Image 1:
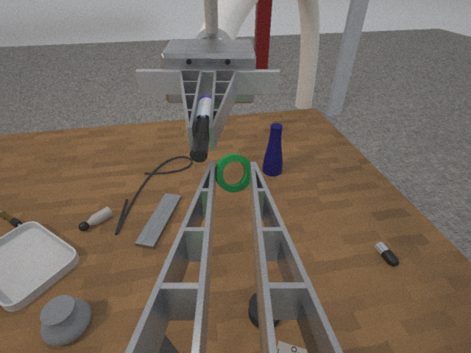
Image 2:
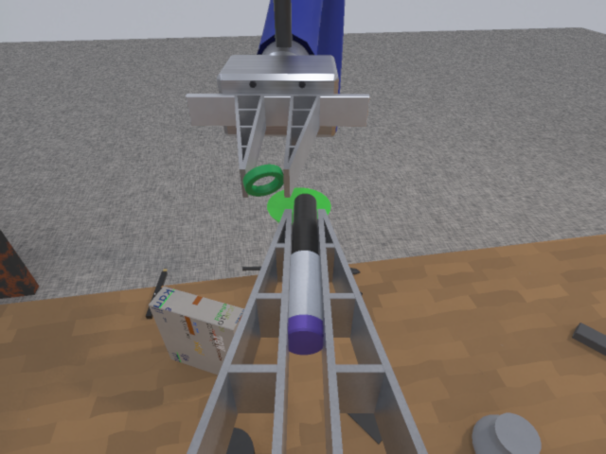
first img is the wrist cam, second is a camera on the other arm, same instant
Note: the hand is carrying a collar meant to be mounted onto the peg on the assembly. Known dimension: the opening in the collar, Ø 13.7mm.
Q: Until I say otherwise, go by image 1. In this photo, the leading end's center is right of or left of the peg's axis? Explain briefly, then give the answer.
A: Leading end at [232, 172], peg at [198, 156]
Gap along the axis ≈ 14.3 mm
Pushed straight on, it lands at [232, 157]
Its miss has a component of 33.8 px right
Scale that way ≈ 1.71 px/mm
Offset = 33.8 / 1.71 = 19.8 mm
=> right
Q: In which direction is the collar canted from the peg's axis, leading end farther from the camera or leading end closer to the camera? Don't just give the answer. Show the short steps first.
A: Leading end at [232, 172]
10 mm back along its center line: [238, 176]
If it were straight, that would be at [232, 184]
The difference has a component of 6.6 px closer to the camera
At about 1.5 px/mm, that's 6.6 / 1.5 = 4.4 mm
Its rear end leans asin(4.4 / 10) = 26° that way, so its leading end points farther from the camera
=> farther
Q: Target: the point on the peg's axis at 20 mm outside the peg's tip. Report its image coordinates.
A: [194, 178]
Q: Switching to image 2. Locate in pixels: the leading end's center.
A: [265, 184]
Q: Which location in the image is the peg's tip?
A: [305, 201]
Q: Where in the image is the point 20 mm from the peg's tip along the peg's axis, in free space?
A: [305, 178]
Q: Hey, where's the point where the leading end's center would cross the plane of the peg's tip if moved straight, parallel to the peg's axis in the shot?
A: [262, 201]
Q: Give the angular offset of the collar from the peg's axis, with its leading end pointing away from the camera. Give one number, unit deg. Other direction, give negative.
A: +24
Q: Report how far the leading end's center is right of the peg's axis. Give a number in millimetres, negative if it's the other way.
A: -19.7
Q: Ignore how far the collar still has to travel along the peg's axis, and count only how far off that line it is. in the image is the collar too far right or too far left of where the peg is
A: too far left
